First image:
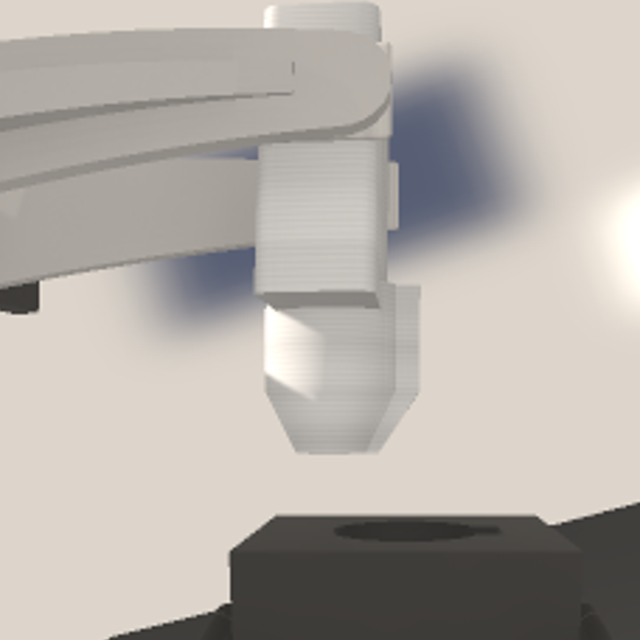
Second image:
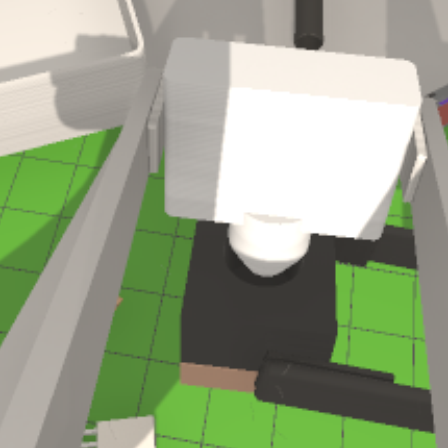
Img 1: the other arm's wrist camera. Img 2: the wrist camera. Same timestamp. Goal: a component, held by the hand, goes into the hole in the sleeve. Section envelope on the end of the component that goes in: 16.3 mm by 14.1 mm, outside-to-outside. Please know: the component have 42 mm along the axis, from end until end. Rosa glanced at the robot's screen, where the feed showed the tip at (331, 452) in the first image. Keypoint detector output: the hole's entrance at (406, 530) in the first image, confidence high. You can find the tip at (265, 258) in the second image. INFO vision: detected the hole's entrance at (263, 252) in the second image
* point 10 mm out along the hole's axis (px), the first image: (406, 437)
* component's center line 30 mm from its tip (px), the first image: (334, 177)
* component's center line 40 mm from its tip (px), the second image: (290, 83)
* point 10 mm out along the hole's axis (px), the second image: (267, 218)
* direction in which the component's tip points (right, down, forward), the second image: [-0.05, 0.77, 0.63]
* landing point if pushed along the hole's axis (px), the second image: (261, 286)
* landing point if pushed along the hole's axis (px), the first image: (332, 530)
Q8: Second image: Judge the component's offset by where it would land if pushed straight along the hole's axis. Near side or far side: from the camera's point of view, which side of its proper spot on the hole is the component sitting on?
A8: Near side
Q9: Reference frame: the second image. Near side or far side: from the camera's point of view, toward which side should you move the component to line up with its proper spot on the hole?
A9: Far side
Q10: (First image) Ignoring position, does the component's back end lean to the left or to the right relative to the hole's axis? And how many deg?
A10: 0 degrees
